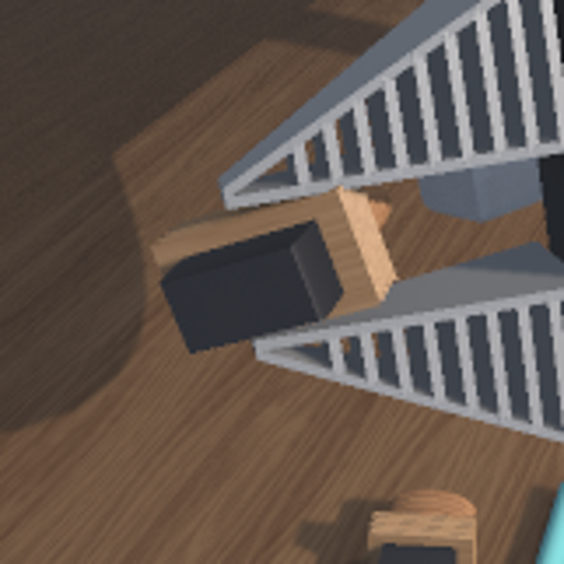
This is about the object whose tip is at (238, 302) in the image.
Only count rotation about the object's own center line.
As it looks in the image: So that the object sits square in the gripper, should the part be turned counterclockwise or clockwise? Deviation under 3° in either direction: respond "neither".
clockwise
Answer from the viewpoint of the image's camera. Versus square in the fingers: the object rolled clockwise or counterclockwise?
counterclockwise
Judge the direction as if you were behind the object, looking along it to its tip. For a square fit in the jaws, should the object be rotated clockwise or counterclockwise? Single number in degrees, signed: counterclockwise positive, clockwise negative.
11
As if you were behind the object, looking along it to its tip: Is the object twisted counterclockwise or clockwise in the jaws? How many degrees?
clockwise, 11°
